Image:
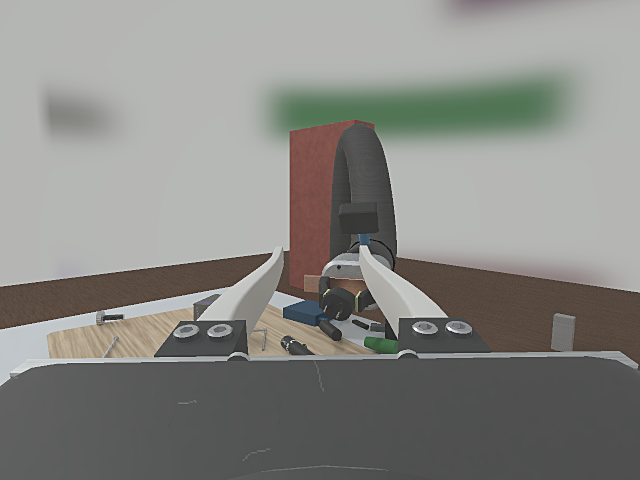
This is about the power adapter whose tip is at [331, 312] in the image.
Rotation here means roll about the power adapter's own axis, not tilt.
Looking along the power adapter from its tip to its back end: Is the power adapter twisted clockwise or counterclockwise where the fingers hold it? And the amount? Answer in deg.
22° clockwise
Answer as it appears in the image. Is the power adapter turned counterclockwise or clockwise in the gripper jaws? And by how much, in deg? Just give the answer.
22° clockwise
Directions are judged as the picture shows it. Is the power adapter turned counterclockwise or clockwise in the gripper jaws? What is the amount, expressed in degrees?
22° clockwise
